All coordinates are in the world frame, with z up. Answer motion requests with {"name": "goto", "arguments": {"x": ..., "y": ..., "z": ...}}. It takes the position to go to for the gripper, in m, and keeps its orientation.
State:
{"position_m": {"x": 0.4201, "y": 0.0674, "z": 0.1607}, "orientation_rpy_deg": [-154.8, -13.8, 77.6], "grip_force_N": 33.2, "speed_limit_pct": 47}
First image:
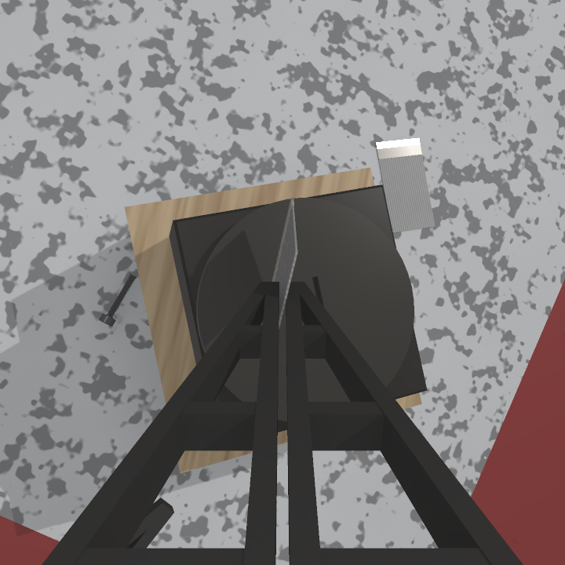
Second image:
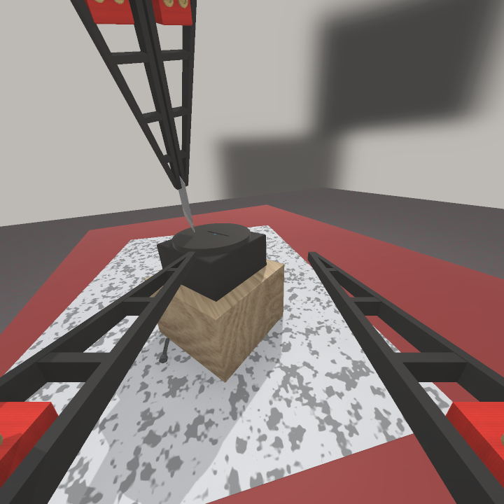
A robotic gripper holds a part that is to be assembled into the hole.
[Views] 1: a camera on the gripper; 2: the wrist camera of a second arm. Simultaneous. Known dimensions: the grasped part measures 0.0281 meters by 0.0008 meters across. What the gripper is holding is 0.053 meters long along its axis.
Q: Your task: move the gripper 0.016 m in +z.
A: {"name": "goto", "arguments": {"x": 0.4201, "y": 0.0674, "z": 0.1767}}
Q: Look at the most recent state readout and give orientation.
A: [-154.8, -13.8, 77.6]
